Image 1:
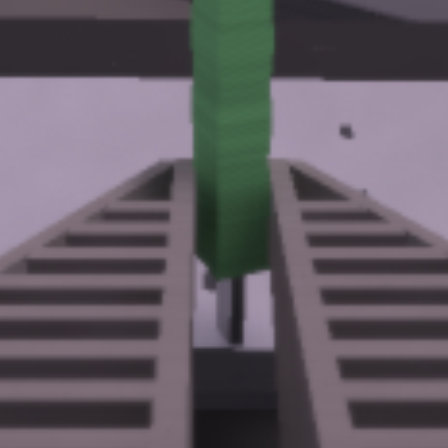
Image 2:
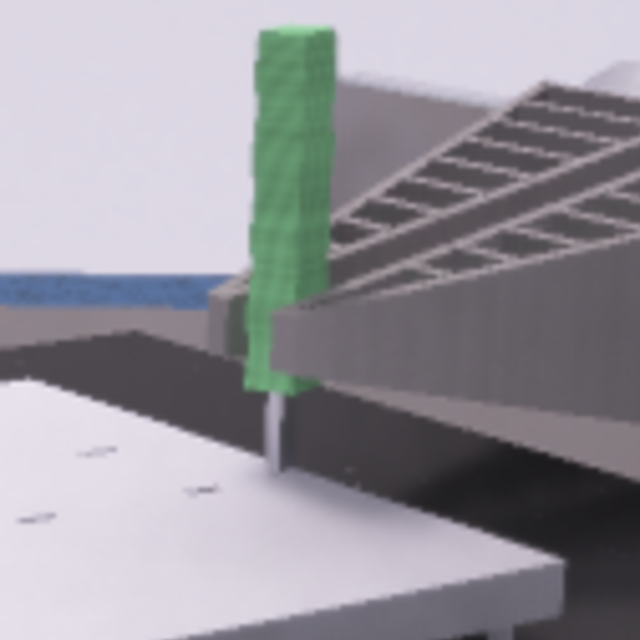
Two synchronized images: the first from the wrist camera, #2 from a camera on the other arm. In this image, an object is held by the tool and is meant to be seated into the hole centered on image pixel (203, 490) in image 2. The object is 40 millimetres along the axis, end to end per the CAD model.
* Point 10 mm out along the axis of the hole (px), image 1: (212, 190)
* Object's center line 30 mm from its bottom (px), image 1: (231, 29)
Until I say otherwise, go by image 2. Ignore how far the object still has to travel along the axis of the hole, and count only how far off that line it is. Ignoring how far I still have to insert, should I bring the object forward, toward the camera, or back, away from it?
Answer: I should bring it forward.
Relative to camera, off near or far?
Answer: Far
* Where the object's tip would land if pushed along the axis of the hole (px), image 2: (281, 471)
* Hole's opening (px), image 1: (210, 280)
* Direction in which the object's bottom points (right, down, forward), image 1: [0.00, 0.93, 0.36]
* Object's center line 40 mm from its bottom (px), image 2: (297, 30)
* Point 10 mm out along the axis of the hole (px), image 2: (205, 382)
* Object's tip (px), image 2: (281, 469)
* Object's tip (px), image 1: (229, 336)
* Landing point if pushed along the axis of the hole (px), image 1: (229, 338)
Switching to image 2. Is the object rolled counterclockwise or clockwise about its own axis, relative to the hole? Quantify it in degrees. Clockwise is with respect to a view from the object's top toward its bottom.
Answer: Counterclockwise, 23°
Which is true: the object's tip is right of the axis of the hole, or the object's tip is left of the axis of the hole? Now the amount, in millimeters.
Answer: Right, 7.1 mm
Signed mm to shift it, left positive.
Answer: 7.1 mm
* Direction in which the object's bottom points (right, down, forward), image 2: [0.00, 0.94, 0.35]
